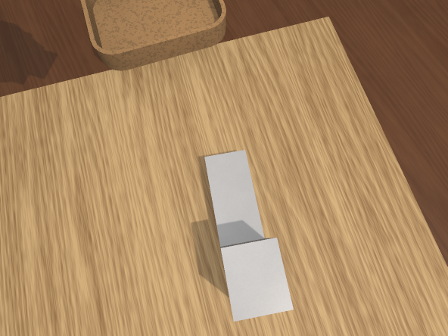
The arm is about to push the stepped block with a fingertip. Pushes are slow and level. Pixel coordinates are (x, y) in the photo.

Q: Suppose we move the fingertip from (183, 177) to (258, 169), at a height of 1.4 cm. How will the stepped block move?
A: It slides, and turns clockwise by about 35° (seen from above).
